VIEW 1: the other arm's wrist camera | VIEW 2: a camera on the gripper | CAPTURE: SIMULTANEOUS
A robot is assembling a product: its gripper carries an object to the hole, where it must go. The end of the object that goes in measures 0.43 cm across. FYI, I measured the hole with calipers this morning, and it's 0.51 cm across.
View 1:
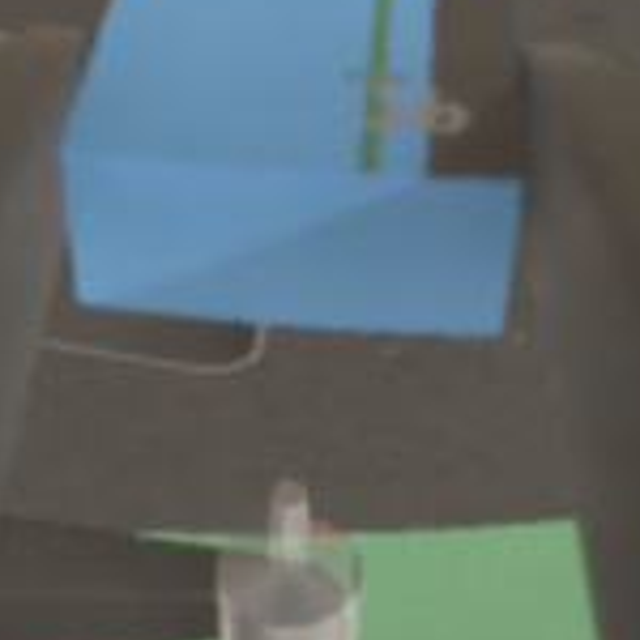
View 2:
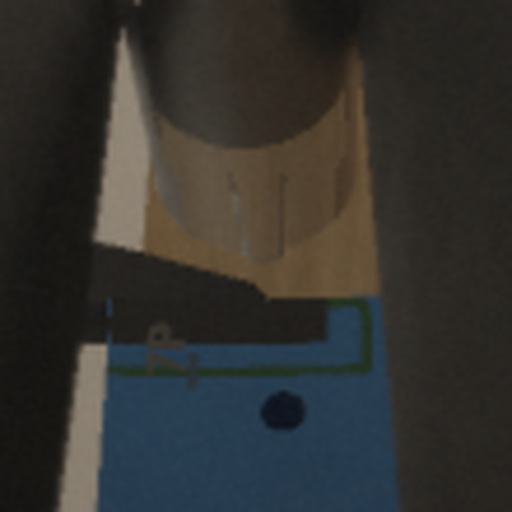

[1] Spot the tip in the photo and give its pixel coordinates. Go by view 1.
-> [289, 493]

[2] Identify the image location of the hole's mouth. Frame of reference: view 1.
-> [311, 139]

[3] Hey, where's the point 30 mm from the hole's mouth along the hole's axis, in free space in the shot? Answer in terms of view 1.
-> [307, 363]

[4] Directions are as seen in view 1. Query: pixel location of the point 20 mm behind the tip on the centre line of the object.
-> [289, 582]

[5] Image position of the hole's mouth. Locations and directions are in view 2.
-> [283, 411]

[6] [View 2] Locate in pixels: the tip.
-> [264, 247]

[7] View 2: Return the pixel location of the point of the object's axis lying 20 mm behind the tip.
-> [254, 146]

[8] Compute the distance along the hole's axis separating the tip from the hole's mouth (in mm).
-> 53.4

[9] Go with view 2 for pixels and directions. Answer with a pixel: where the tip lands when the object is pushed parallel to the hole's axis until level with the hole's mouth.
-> [282, 423]

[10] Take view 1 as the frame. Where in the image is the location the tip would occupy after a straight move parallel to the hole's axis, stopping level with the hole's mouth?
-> [291, 139]

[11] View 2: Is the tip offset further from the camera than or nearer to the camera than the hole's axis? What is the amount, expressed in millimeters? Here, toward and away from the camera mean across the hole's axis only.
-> 1.6 mm nearer

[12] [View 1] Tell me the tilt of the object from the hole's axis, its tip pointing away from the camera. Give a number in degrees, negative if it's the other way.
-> 0
